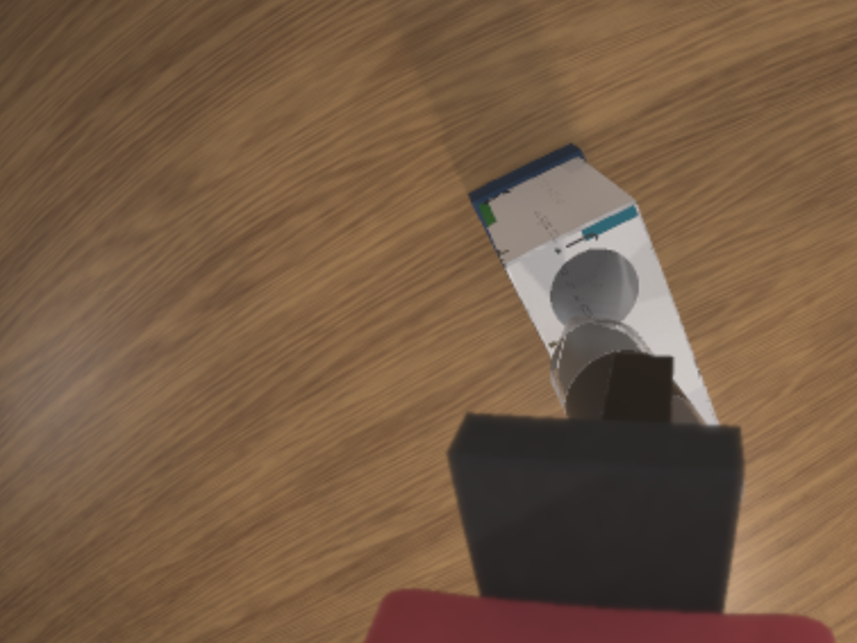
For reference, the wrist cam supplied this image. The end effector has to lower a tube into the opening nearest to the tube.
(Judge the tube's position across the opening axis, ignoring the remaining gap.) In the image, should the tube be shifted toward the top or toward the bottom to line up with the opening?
Toward the top
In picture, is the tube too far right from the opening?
No
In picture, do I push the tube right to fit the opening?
Yes
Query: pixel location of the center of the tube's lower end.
(576, 326)
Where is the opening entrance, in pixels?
(595, 292)
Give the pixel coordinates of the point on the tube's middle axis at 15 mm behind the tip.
(592, 354)
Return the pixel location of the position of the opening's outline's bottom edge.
(597, 333)
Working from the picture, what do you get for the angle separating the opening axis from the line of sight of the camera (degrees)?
28°
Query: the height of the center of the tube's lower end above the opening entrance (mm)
5.0 mm
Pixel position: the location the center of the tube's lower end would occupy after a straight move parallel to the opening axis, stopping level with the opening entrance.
(571, 318)
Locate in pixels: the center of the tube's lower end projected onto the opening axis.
(600, 300)
